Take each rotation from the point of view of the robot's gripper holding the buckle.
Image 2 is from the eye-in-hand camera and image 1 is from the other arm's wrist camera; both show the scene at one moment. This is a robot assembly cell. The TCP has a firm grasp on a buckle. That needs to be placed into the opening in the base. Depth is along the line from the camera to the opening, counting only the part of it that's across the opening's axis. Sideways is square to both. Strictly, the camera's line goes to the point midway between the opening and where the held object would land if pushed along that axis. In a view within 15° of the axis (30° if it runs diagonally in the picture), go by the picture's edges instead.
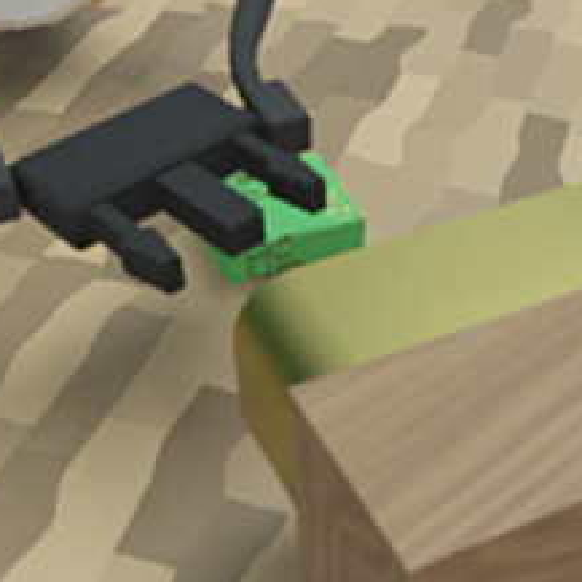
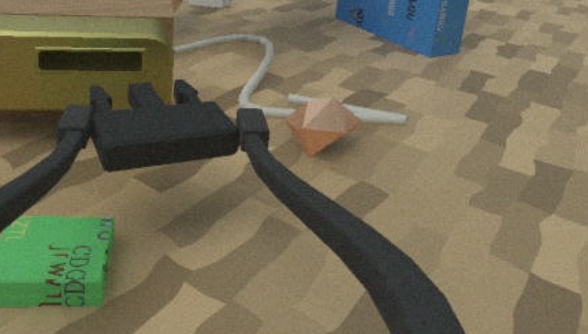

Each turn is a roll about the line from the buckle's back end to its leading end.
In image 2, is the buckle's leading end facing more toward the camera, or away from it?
away
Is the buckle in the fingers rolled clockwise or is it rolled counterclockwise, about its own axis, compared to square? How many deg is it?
2 degrees clockwise
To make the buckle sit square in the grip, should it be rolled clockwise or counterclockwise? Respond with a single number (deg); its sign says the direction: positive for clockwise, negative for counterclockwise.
-2
